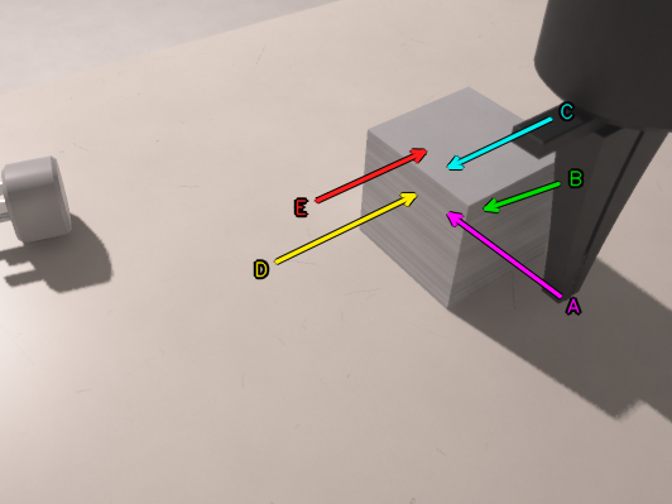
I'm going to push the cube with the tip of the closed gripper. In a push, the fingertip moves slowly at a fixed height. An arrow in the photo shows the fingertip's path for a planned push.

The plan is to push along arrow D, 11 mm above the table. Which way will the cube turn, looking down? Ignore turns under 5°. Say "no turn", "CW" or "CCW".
CW

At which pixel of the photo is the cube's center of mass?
(458, 193)

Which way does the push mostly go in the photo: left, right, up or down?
right
